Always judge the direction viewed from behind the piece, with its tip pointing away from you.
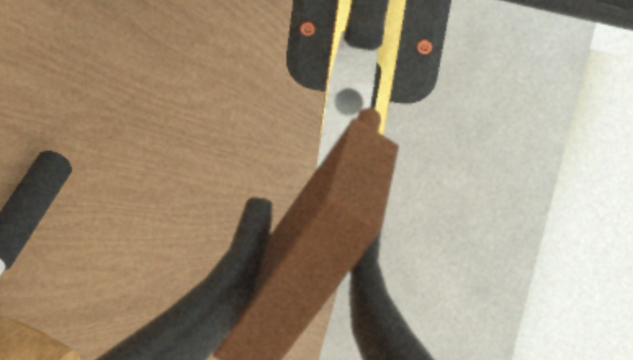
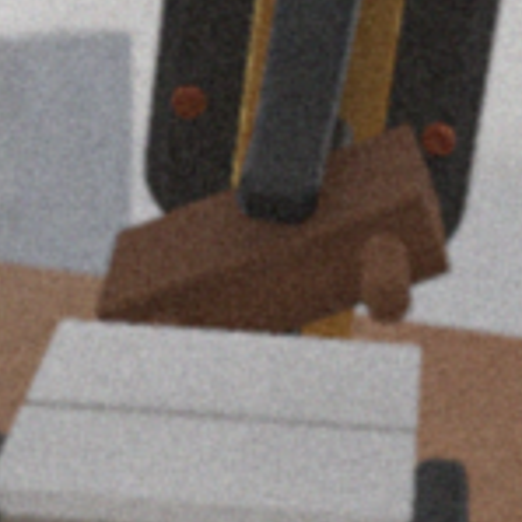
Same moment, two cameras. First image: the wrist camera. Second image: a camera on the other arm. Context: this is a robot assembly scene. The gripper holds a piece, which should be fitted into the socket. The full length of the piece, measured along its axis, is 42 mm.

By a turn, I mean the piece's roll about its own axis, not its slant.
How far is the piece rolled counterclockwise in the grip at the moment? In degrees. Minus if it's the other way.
-29
